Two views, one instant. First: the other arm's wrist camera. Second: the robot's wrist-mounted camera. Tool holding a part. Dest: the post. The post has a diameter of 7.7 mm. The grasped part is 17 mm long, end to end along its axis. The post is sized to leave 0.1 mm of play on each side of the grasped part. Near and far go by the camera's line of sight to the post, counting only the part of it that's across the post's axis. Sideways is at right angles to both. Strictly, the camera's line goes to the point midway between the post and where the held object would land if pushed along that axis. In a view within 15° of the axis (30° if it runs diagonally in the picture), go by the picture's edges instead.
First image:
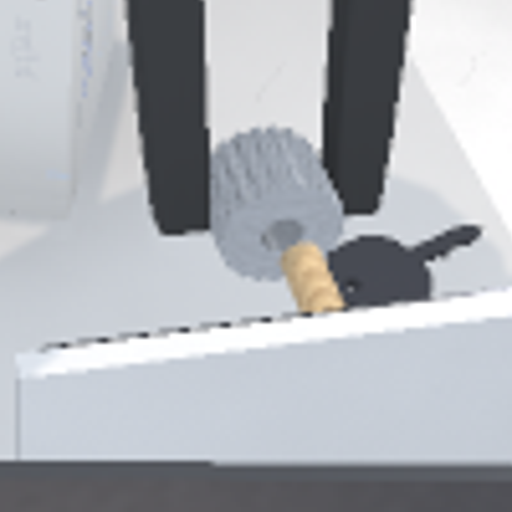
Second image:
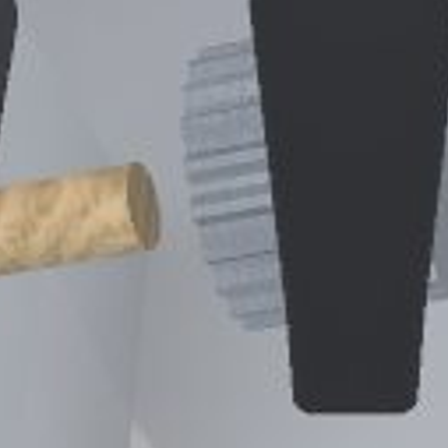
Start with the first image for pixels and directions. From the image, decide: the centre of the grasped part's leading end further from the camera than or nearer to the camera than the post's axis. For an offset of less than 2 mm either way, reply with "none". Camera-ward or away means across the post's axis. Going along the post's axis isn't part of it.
none
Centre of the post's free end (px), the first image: (300, 258)
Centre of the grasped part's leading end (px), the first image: (282, 235)
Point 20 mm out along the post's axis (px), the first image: (269, 185)
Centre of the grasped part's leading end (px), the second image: (231, 189)
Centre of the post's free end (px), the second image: (143, 206)
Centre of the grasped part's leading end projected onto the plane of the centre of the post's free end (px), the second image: (149, 204)
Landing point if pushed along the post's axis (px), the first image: (294, 263)
